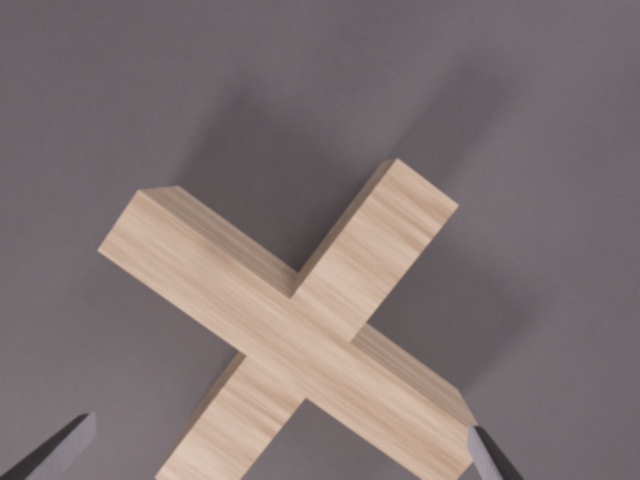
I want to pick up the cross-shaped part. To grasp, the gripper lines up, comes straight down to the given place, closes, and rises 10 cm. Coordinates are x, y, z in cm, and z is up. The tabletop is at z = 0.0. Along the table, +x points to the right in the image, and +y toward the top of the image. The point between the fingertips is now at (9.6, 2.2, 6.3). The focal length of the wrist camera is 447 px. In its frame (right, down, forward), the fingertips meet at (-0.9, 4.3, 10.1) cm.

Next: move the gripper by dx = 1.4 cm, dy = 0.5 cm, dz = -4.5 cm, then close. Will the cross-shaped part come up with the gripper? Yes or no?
Yes
